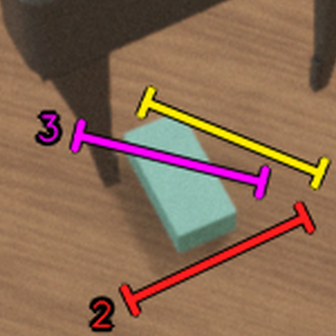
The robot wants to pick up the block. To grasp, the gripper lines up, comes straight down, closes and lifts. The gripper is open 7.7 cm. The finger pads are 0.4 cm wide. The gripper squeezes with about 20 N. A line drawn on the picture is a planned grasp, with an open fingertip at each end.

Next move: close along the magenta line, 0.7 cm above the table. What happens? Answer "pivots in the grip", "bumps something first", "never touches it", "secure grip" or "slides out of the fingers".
secure grip
